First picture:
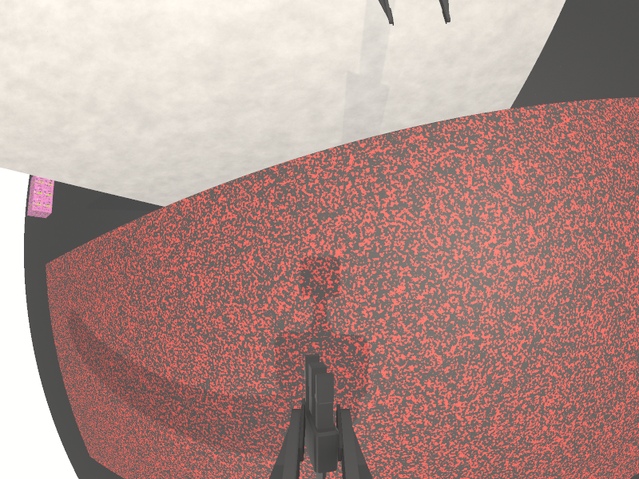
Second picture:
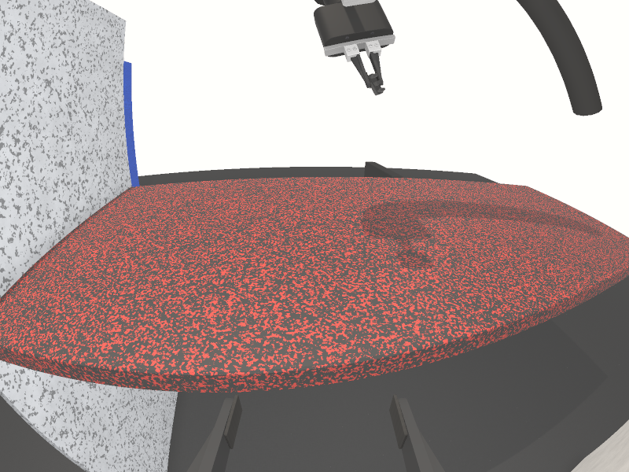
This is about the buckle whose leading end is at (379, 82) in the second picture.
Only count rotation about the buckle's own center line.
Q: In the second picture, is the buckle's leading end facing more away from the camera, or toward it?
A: toward

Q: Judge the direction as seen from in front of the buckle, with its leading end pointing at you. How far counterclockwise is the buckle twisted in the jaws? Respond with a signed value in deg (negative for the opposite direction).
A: 13

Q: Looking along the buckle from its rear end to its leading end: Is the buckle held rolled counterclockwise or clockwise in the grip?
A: clockwise
